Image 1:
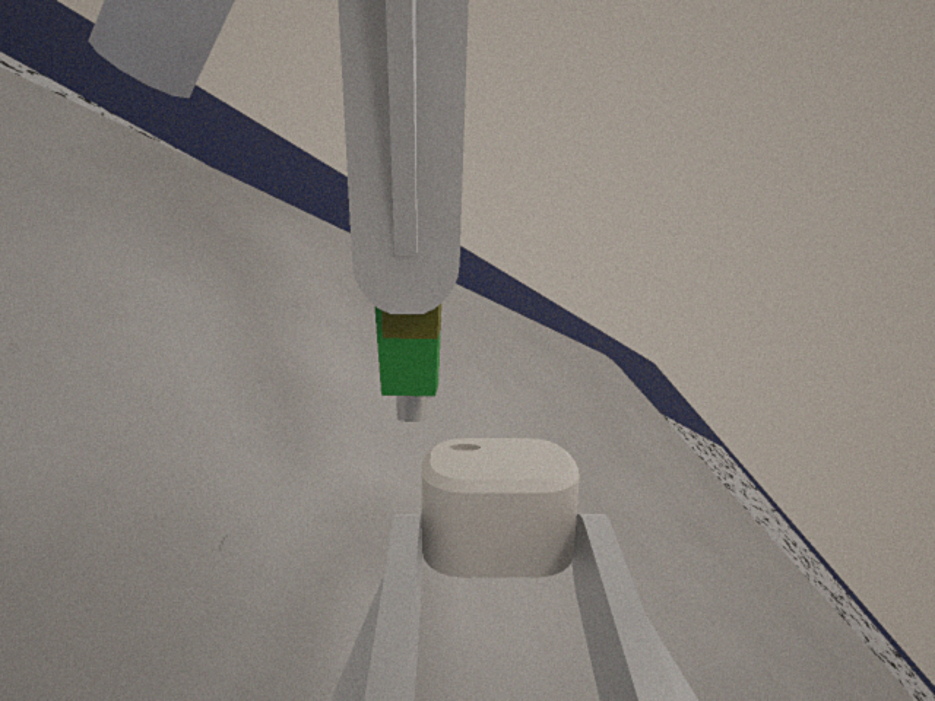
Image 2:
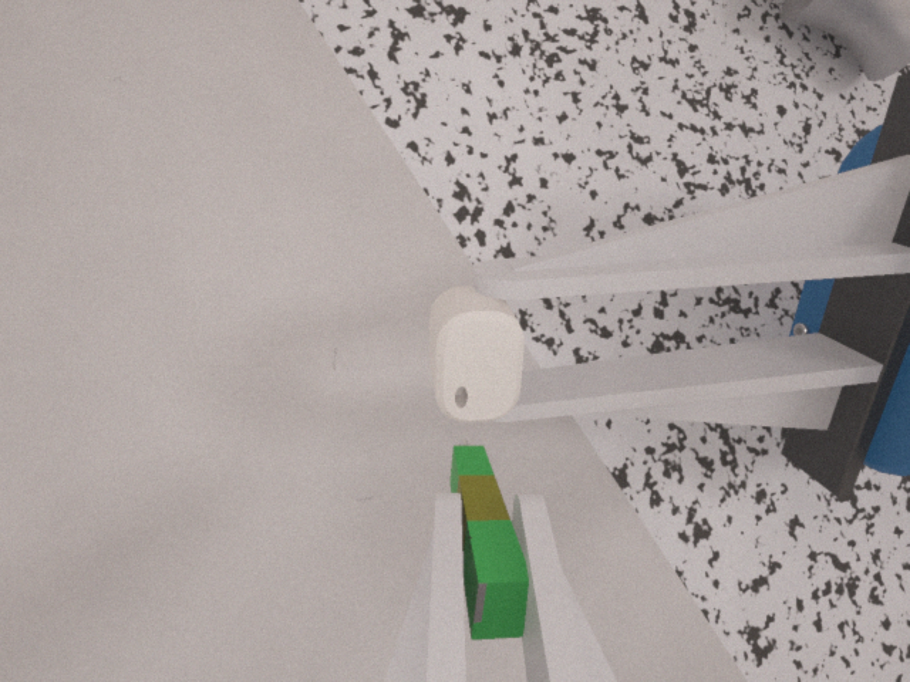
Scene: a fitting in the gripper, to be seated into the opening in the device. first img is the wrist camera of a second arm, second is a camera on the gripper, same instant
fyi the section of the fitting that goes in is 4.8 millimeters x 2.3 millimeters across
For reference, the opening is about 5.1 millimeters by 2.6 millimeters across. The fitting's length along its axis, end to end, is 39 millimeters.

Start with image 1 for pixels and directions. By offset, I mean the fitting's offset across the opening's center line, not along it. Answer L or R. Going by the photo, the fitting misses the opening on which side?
L

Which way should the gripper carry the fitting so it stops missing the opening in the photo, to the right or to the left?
It should carry it to the right.

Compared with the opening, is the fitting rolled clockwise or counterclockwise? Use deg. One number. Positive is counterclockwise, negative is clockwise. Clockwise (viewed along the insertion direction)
-3.4
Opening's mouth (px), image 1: [465, 447]
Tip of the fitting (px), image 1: [411, 419]
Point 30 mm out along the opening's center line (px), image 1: [467, 266]
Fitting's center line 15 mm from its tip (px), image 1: [409, 330]
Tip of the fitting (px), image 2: [462, 448]
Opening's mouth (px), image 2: [461, 397]
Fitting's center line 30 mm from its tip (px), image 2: [490, 562]
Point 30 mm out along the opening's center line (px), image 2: [487, 495]
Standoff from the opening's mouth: 5 mm
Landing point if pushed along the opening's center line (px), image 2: [459, 434]
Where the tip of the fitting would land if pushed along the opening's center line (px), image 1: [411, 446]
